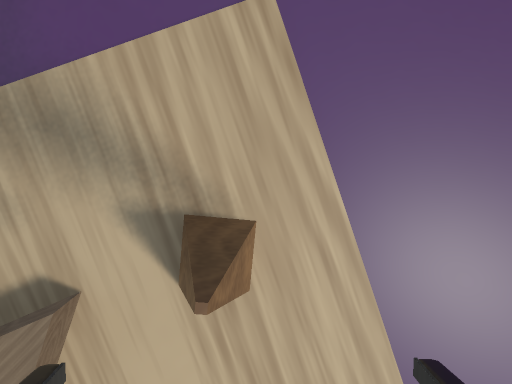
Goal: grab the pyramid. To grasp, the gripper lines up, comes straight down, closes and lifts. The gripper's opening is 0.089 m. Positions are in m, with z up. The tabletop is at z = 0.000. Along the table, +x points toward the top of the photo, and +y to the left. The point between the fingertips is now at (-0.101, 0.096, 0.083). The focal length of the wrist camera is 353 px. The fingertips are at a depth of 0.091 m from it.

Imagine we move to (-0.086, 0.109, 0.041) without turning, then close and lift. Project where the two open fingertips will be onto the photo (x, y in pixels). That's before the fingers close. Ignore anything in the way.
(85, 263) and (326, 262)

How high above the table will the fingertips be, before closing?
0.041 m

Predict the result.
It's held firmly, and lifts cleanly.
